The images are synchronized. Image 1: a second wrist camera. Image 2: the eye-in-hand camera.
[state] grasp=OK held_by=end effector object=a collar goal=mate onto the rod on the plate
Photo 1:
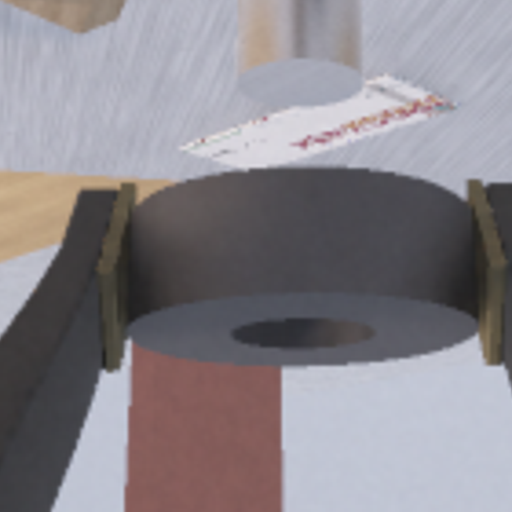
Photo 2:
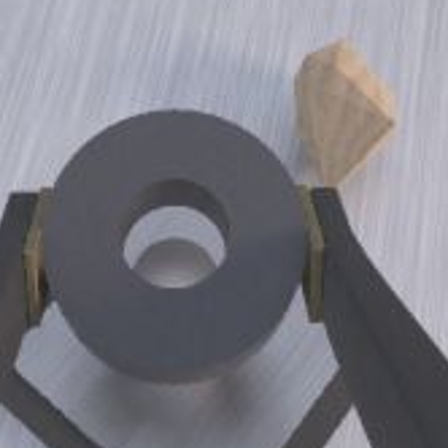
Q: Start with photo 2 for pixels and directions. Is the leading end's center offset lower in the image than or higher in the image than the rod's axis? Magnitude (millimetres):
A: 0 mm
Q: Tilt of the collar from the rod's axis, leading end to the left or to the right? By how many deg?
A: 0°
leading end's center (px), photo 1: (301, 219)
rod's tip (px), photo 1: (300, 84)
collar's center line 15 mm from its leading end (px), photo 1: (303, 329)
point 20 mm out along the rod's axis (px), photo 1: (301, 218)
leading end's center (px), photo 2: (174, 255)
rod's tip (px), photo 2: (174, 281)
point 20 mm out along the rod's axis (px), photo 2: (174, 256)
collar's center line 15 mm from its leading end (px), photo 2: (174, 233)
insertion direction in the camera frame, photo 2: [-0.01, 0.45, 0.89]
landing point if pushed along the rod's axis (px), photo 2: (174, 281)
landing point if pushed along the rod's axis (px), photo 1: (300, 84)
